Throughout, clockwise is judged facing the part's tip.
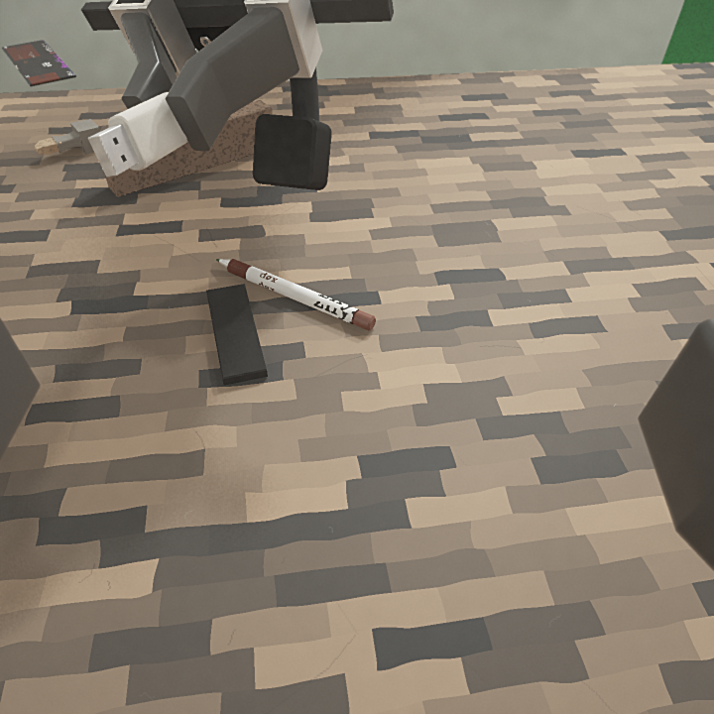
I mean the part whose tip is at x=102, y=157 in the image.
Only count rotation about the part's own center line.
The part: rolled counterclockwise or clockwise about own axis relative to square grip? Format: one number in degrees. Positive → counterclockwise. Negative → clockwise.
11
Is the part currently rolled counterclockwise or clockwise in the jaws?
Counterclockwise
